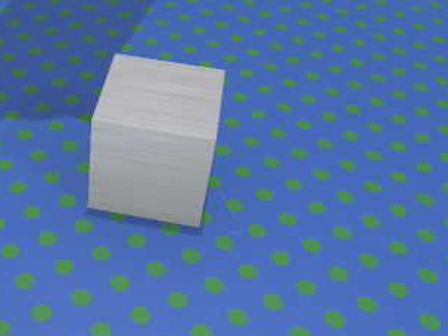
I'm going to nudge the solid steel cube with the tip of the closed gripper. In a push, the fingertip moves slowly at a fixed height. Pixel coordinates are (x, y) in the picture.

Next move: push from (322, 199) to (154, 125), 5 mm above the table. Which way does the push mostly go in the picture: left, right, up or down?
left

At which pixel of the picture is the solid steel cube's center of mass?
(156, 138)

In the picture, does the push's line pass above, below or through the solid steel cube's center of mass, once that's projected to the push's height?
Above it

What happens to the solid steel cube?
It slides, and turns counterclockwise by about 55° (seen from above).
